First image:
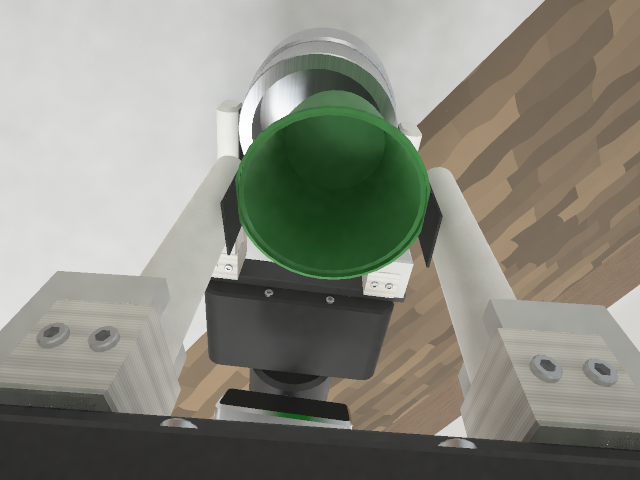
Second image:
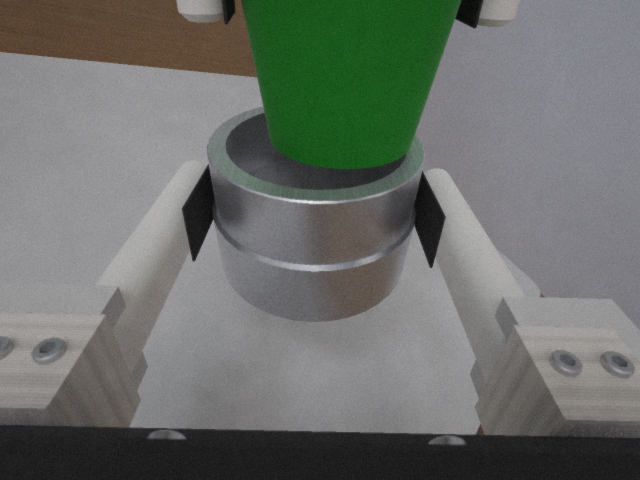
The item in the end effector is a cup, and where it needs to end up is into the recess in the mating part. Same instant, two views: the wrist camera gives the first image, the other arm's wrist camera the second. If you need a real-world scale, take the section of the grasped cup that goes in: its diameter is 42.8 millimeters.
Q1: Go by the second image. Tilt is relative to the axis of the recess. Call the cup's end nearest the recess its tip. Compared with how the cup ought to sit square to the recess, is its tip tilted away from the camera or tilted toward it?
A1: Toward it
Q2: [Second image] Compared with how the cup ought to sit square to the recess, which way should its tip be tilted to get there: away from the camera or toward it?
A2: Away from the camera
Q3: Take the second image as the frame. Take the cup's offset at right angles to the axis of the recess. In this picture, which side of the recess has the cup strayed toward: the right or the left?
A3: It has strayed toward the right.
